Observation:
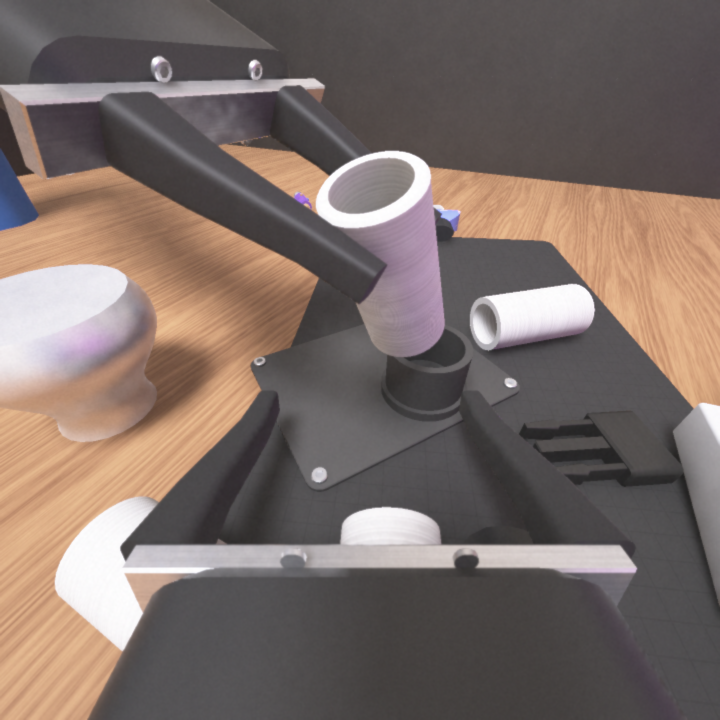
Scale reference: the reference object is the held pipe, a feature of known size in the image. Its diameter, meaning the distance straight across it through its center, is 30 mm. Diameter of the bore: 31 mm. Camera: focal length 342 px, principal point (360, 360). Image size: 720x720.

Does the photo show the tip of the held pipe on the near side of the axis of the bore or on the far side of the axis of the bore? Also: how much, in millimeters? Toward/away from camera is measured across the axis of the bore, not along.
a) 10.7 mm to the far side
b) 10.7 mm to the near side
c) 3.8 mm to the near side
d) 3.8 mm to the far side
b
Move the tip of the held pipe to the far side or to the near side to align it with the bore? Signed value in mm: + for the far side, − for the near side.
10.7
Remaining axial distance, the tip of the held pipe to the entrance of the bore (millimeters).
16.2 mm
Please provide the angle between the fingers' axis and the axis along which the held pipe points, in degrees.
61
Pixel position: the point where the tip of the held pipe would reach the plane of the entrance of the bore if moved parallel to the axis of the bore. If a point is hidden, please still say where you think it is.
(402, 356)
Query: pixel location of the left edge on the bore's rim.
(395, 340)
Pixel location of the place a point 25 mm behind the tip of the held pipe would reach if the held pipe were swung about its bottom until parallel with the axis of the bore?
(412, 265)
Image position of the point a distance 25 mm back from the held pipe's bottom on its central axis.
(394, 280)
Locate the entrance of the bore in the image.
(430, 344)
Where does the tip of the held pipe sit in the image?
(405, 324)
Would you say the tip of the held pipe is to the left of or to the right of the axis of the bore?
left
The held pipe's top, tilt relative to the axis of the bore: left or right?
left
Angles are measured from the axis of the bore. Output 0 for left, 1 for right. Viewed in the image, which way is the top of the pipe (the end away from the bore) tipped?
0
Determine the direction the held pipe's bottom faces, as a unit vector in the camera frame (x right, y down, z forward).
[0.26, 0.51, 0.82]
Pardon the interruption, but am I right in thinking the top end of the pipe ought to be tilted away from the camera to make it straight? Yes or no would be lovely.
Yes
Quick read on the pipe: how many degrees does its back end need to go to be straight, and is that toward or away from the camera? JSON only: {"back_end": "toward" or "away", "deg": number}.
{"back_end": "away", "deg": 21}
